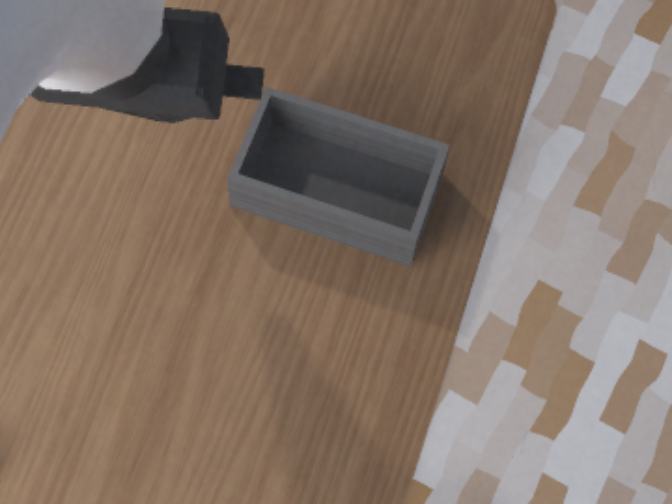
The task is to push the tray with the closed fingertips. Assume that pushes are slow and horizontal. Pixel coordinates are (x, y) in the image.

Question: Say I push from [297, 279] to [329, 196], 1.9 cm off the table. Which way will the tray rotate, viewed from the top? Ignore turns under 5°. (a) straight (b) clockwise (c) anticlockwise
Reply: a
